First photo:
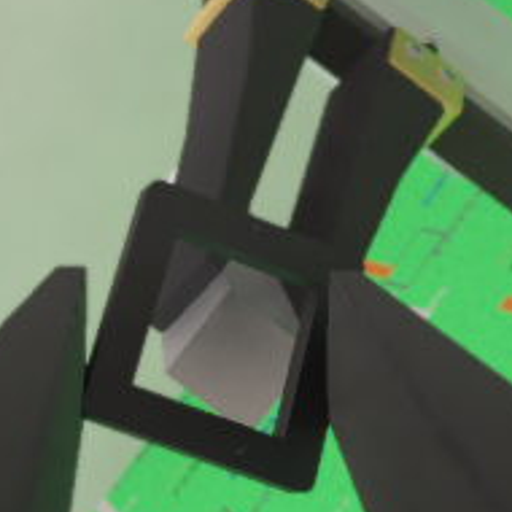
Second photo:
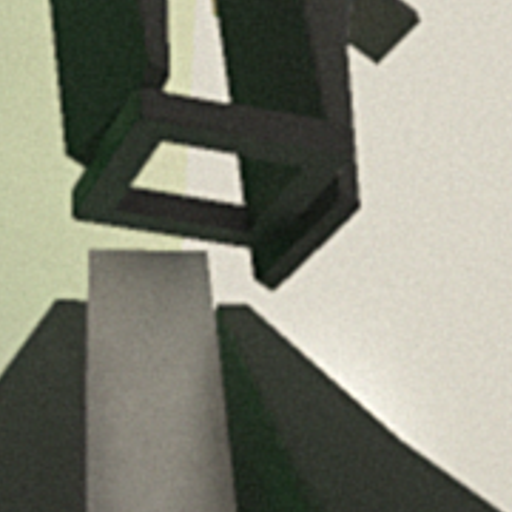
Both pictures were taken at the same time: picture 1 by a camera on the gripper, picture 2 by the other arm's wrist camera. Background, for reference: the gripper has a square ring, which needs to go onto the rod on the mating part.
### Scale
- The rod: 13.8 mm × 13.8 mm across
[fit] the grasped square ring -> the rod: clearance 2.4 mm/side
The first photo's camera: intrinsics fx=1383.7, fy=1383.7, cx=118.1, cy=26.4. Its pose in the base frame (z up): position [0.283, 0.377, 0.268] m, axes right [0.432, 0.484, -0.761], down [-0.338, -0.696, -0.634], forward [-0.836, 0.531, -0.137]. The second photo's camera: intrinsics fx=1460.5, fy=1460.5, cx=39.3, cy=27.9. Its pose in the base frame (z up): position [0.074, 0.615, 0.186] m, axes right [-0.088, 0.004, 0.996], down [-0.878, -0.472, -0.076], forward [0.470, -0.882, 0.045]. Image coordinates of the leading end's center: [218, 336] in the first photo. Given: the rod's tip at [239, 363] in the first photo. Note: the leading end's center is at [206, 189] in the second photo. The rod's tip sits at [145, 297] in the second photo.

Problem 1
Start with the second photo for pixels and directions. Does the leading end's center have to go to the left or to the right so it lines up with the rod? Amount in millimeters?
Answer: left, 8.4 mm

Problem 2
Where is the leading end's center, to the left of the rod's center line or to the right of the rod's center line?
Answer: right

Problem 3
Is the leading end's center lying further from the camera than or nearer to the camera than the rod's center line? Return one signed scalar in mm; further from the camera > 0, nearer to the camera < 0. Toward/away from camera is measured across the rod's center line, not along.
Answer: -3.2

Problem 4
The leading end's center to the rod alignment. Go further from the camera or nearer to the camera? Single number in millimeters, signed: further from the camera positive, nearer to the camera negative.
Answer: 3.2

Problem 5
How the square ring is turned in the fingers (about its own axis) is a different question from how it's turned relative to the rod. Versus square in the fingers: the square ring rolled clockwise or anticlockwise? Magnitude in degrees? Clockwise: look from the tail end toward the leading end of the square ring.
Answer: clockwise, 16°

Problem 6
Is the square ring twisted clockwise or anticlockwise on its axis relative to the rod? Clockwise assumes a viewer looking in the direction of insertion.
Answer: anticlockwise

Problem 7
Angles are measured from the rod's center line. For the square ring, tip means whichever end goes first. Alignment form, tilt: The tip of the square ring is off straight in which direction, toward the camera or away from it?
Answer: The tip is off straight by 28° away from the camera.

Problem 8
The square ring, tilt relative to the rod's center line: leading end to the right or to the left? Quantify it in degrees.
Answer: left, 3°
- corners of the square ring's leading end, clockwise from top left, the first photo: [141, 183], [352, 265], [298, 497], [70, 415]
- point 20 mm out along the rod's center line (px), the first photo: [253, 413]
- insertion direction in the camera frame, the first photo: [0.01, -0.05, 1.00]
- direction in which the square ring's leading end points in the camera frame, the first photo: [-0.28, 0.33, 0.90]
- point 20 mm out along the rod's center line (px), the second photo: [141, 201]
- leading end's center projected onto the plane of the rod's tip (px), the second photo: [215, 270]
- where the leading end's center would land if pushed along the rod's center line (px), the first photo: [209, 301]
